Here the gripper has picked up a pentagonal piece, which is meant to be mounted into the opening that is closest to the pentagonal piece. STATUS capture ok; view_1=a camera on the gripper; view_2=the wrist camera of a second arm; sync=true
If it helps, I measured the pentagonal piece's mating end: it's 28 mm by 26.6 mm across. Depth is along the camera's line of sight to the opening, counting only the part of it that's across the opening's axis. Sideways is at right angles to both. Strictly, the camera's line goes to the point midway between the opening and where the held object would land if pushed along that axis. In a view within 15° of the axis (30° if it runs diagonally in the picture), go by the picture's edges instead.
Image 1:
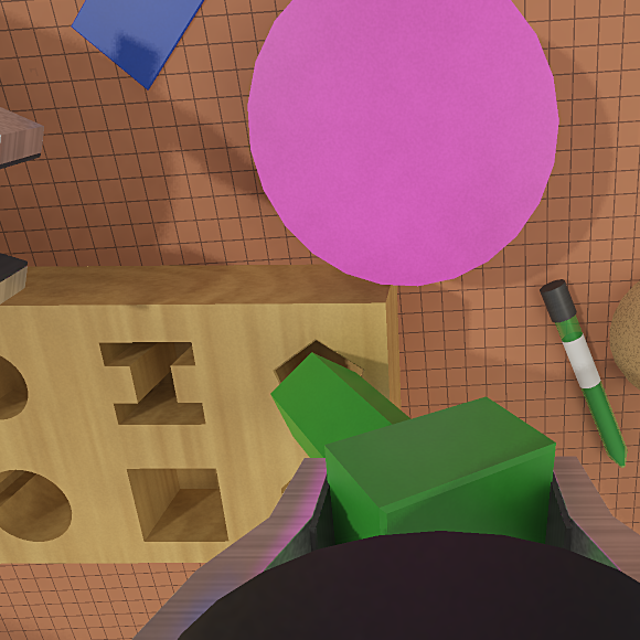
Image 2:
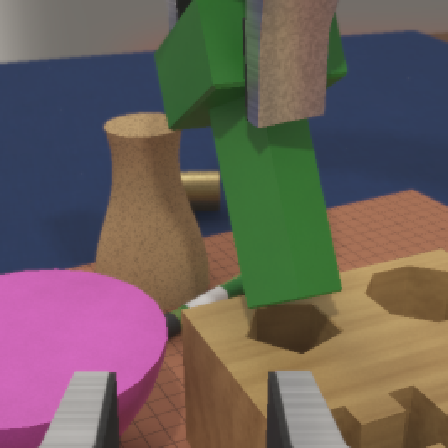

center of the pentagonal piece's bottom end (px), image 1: (315, 395)
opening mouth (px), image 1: (319, 383)
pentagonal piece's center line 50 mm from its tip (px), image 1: (391, 473)
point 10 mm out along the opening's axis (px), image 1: (314, 396)
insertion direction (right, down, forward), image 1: [0.00, -0.40, 0.92]
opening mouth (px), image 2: (291, 325)
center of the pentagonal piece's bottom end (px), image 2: (293, 300)
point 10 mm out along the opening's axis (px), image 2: (292, 296)
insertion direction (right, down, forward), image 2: [0.03, 0.88, 0.47]
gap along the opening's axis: 8.6 mm
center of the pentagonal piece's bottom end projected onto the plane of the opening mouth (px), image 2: (292, 325)
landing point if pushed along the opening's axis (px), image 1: (319, 383)
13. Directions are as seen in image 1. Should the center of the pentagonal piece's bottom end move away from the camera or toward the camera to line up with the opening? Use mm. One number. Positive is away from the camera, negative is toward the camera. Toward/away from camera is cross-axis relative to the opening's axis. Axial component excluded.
-0.1
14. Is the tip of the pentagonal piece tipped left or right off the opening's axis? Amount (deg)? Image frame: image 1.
left, 30°
